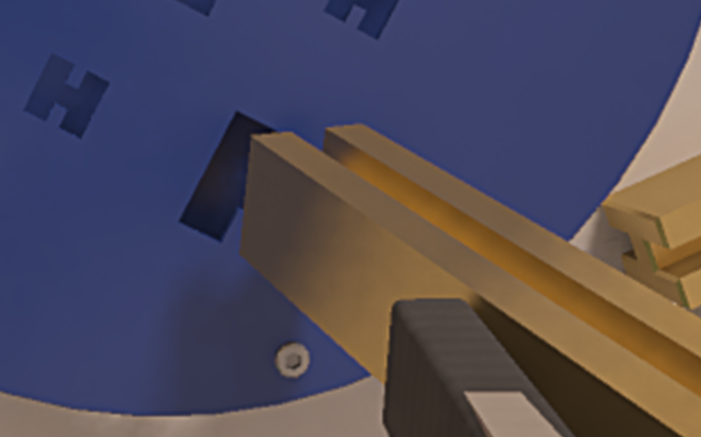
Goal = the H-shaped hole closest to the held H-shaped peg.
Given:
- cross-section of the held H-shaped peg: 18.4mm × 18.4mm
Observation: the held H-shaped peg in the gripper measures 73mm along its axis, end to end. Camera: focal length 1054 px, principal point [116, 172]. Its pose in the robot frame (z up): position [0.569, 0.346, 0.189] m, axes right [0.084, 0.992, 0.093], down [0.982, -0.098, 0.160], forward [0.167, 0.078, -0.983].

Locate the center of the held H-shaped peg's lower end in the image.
[297, 187]

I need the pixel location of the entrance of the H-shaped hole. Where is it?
[261, 194]

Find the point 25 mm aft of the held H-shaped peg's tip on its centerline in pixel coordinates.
[403, 263]

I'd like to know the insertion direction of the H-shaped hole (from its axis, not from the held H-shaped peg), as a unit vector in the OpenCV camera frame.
[-0.09, -0.16, 0.98]

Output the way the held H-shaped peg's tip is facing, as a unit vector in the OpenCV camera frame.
[-0.39, -0.38, 0.84]

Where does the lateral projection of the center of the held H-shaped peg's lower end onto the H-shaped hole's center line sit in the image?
[281, 210]

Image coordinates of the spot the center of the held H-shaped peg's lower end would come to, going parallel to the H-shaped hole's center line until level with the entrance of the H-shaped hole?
[276, 172]

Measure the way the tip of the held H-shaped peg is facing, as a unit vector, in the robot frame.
[-0.26, -0.28, -0.92]

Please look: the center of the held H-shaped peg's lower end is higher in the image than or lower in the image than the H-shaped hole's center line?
higher

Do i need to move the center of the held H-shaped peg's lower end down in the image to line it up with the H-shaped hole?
yes

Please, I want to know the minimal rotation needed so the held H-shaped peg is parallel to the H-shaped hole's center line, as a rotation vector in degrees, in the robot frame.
[17, -15, 0]

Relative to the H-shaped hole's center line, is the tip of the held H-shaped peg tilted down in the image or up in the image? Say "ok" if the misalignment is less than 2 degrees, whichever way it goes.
up

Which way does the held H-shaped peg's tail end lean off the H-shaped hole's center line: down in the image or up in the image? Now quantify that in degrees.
14 degrees down

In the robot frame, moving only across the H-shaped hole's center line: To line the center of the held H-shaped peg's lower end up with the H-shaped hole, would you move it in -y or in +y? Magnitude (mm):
2.5 mm -y

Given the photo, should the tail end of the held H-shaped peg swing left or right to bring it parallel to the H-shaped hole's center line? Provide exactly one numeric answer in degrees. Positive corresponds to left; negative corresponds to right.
18

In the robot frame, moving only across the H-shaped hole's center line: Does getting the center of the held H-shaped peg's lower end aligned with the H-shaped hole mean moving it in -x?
no

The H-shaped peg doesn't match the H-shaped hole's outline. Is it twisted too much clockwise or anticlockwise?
anticlockwise

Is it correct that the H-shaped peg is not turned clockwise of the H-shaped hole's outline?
Yes

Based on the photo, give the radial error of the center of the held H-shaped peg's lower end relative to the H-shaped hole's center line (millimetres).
4.1
